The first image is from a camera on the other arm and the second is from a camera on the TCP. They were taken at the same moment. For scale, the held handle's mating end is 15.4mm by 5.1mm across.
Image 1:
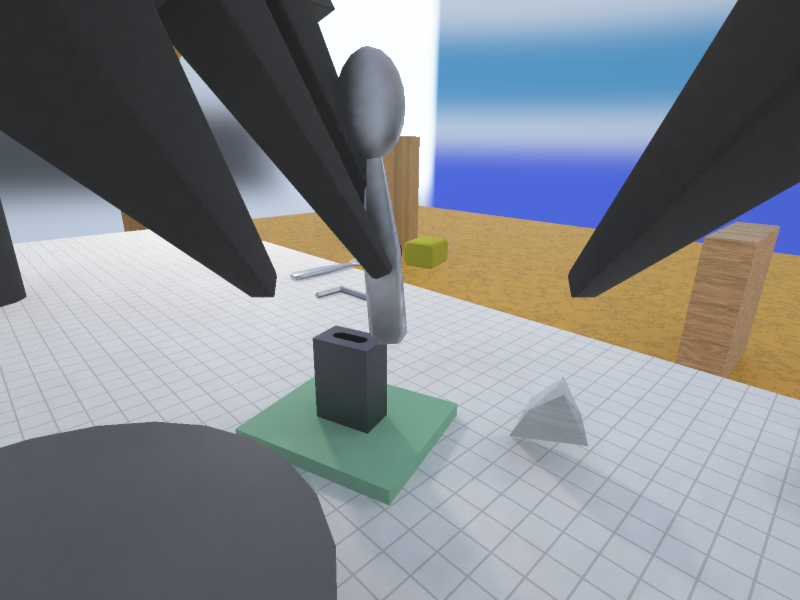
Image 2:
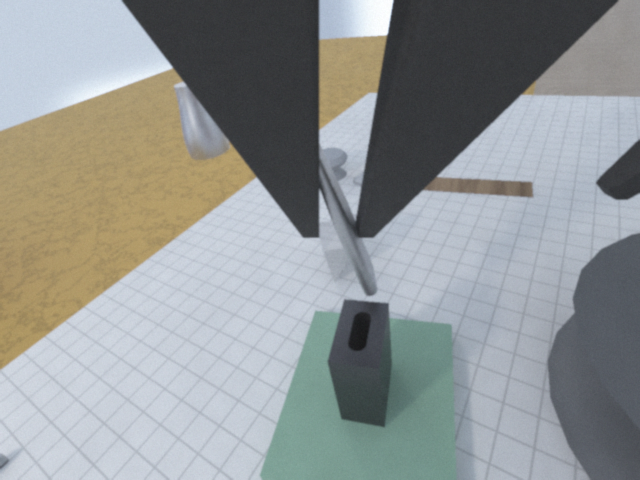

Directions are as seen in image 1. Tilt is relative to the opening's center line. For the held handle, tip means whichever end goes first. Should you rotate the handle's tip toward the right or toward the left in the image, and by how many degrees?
Toward the left, 4°

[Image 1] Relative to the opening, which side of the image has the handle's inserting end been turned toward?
Right

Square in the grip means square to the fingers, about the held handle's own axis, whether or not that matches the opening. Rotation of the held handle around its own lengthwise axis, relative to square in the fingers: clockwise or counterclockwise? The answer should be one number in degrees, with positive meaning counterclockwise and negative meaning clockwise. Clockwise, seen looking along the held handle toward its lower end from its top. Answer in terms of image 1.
+3
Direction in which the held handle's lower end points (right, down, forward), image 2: [0.34, 0.65, 0.68]
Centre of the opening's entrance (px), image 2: [359, 330]
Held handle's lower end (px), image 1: [389, 343]
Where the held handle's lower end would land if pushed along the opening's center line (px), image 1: [389, 348]
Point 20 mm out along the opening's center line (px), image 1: [348, 292]
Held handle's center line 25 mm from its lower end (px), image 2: [352, 241]

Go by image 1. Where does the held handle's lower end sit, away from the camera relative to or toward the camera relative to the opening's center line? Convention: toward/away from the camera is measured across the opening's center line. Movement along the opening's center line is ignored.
Toward

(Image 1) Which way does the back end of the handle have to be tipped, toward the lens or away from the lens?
Toward the lens

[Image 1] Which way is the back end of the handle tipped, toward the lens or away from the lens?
Away from the lens
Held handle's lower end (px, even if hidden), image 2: [371, 285]
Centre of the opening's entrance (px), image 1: [350, 337]
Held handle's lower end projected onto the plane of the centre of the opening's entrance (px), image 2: [371, 288]

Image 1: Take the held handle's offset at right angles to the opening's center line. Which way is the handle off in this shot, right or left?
It's off to the right.
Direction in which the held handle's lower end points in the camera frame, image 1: [0.08, 0.99, 0.10]

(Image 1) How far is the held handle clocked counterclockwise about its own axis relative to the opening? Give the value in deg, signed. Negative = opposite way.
+15

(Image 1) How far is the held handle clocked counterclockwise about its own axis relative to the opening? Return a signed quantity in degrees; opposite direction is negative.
+15
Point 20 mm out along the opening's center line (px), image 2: [354, 289]
